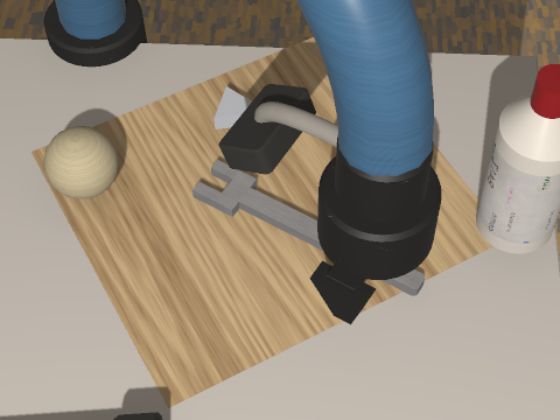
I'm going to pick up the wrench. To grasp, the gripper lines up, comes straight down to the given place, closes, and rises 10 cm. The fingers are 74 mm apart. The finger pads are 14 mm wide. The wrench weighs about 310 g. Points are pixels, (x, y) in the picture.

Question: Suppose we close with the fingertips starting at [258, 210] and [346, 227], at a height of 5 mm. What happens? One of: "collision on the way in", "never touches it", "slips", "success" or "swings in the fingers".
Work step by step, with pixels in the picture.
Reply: Way in: a finger hits the wrench at [254, 200].
Answer: collision on the way in
